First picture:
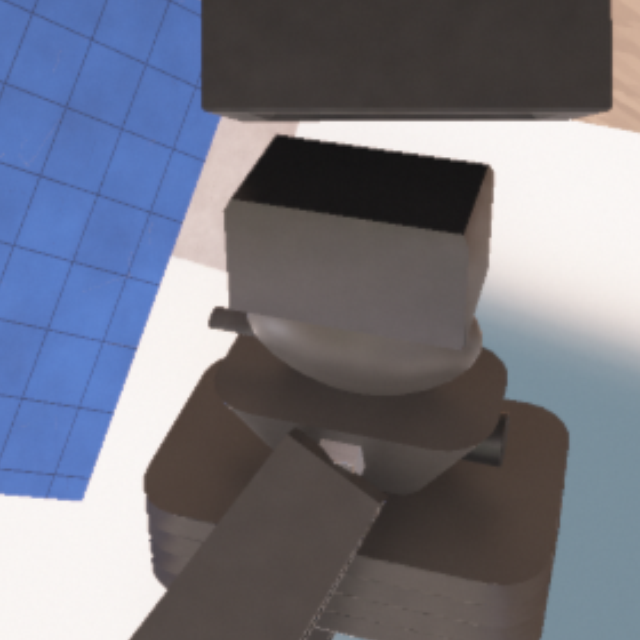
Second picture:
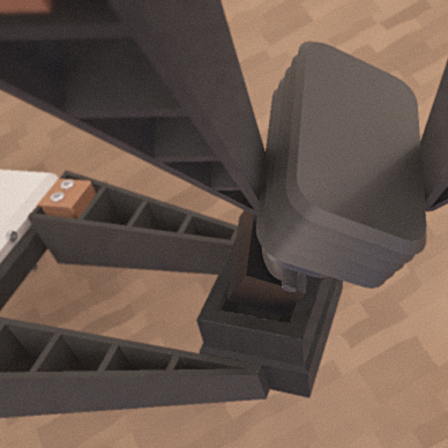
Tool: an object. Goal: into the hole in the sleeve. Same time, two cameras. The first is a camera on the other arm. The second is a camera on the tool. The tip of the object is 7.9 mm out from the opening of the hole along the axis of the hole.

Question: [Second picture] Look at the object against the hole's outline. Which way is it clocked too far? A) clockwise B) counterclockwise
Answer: B
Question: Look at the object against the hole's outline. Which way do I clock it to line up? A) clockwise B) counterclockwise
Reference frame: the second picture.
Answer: A
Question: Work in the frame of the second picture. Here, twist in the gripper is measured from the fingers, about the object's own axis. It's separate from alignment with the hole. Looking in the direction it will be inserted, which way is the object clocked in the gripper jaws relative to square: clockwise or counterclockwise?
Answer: Clockwise
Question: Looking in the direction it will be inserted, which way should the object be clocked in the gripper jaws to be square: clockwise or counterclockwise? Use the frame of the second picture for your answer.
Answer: Counterclockwise
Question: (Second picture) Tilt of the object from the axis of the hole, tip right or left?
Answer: left
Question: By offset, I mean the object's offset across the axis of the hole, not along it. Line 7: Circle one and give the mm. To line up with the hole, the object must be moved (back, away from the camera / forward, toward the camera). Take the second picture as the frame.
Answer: Back, away from the camera, 4.0 mm
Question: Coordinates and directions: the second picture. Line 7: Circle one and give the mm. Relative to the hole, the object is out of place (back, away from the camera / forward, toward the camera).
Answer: Forward, toward the camera, 4.0 mm
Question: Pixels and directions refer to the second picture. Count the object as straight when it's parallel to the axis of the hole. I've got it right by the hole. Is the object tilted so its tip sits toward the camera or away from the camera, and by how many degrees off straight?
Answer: Tip away from the camera, 14°
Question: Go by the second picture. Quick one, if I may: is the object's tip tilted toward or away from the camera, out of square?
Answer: Away
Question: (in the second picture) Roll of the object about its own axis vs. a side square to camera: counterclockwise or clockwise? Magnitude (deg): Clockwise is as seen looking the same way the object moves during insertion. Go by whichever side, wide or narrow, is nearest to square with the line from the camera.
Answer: counterclockwise, 26°
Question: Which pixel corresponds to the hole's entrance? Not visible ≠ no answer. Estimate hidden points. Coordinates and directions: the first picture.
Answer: (404, 117)
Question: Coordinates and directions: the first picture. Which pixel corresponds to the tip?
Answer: (363, 180)
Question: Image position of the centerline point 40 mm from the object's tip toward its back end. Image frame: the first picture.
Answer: (361, 428)
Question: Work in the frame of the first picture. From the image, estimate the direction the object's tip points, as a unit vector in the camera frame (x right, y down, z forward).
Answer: [0.01, -0.88, -0.47]
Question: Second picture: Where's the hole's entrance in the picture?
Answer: (271, 273)
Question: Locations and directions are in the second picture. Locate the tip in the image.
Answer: (258, 267)
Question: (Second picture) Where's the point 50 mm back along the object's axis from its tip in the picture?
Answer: (337, 168)
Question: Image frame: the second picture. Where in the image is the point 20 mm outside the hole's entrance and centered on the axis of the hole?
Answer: (265, 228)
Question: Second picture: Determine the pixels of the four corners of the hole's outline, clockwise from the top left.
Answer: (255, 231), (317, 241), (288, 321), (220, 308)
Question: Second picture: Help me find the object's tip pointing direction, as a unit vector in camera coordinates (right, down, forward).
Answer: [-0.46, 0.47, 0.76]
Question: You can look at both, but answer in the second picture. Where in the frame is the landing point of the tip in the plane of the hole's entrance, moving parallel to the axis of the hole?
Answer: (261, 284)
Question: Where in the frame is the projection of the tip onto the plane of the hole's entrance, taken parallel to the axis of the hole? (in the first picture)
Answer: (363, 116)
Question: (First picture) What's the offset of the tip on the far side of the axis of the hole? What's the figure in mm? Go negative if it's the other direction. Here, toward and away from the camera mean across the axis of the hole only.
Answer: -1.5
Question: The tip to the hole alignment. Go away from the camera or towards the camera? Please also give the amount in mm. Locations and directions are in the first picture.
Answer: away, 1.5 mm
